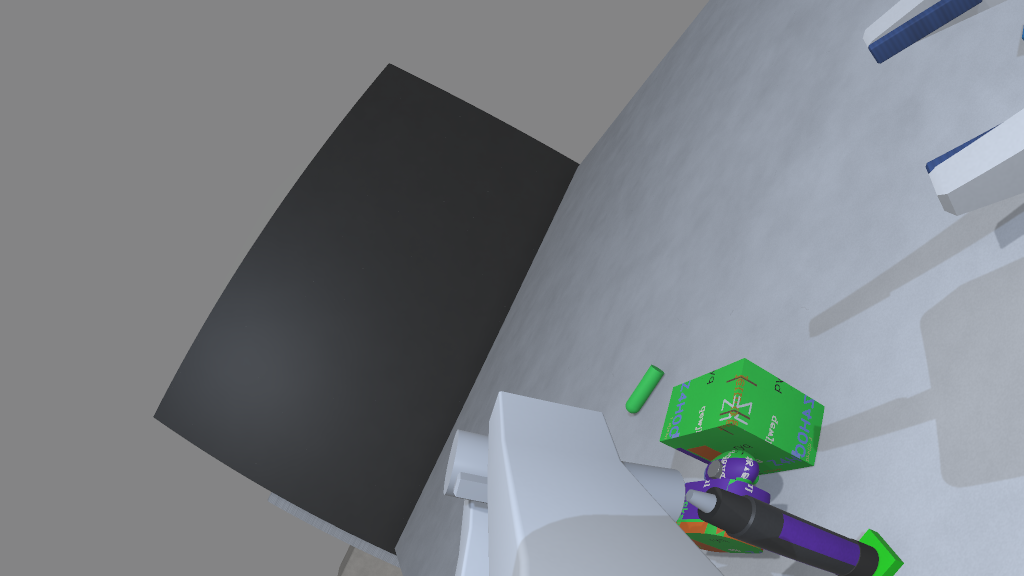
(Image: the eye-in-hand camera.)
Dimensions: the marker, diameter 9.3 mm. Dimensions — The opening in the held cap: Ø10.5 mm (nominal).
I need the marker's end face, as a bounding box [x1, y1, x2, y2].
[685, 489, 693, 500]
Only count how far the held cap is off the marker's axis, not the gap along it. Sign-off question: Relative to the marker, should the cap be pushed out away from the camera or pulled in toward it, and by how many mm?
Out away from the camera, 3.4 mm
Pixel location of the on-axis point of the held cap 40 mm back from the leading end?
(487, 469)
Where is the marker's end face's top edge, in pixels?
(691, 489)
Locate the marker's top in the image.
(689, 495)
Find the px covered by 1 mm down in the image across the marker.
4.4
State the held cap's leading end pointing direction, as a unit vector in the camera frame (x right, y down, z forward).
[0.96, 0.24, 0.12]
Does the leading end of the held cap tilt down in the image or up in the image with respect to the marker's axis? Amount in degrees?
Up, 14°
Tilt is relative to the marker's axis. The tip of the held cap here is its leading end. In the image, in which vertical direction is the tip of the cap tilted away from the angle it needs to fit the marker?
Up
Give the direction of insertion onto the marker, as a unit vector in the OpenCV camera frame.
[0.87, 0.47, 0.11]
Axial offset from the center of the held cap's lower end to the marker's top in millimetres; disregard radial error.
6.3 mm
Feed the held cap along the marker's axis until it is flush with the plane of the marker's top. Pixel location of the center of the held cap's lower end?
(692, 508)
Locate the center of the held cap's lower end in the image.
(670, 499)
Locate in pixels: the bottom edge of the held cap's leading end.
(663, 527)
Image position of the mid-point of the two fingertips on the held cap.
(530, 456)
